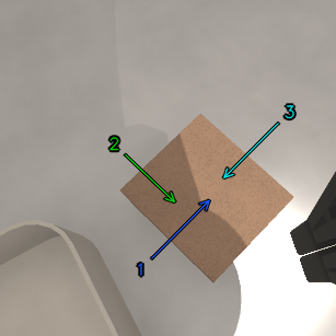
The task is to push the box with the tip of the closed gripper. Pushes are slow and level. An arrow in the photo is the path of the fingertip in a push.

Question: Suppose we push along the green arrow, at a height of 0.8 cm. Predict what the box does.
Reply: It slides, and turns counterclockwise by about 15° (seen from above).
